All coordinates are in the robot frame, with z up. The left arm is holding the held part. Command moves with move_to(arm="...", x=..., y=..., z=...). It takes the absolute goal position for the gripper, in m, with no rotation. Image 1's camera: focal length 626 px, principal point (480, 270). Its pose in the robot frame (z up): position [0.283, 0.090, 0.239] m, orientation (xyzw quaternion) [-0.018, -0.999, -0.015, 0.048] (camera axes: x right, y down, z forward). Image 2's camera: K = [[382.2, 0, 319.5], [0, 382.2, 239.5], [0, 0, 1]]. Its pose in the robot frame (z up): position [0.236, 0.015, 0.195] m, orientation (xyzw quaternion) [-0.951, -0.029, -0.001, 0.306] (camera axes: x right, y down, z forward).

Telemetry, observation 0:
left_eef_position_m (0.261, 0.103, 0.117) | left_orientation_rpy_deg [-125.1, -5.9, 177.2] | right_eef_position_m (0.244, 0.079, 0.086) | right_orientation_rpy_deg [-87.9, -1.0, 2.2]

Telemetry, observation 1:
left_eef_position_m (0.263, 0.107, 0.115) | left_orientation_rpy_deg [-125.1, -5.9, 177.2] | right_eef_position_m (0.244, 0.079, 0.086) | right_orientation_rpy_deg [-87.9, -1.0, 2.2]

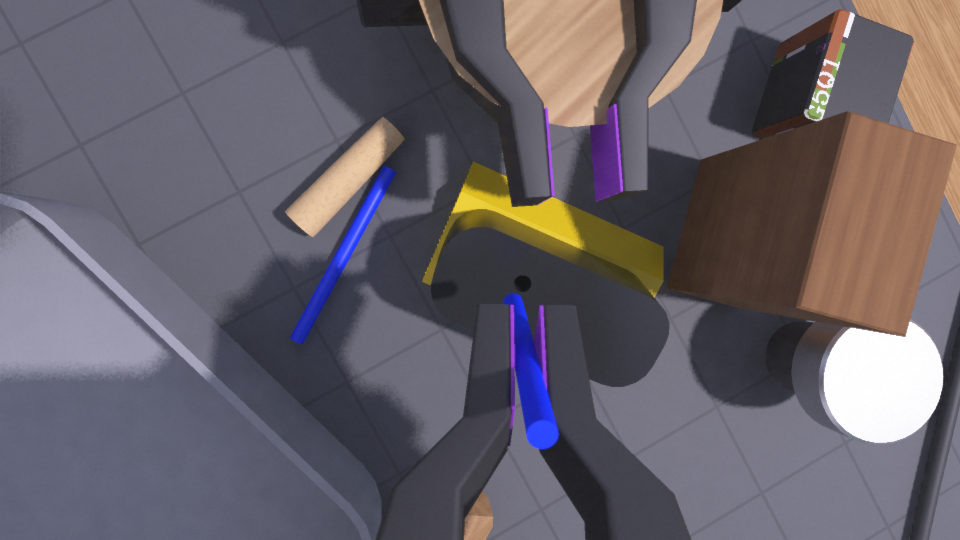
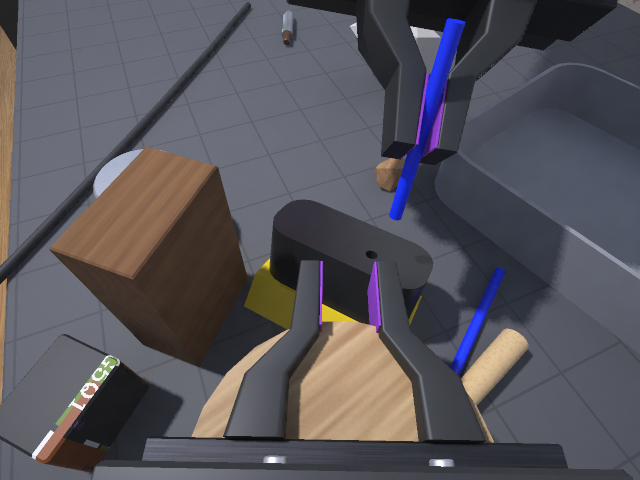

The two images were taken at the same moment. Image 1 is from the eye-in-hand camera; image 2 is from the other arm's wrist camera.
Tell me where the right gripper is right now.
(0.244, 0.079, 0.086)
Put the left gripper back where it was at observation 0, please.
move_to(arm="left", x=0.261, y=0.103, z=0.117)
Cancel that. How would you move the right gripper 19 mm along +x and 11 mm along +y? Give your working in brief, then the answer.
Now at (0.244, 0.079, 0.086)
Move by (0.019, 0.011, 0.000)
x: 0.244 + 0.019 = 0.263
y: 0.079 + 0.011 = 0.090
z: 0.086 + 0.000 = 0.086
=> move_to(arm="right", x=0.263, y=0.090, z=0.086)
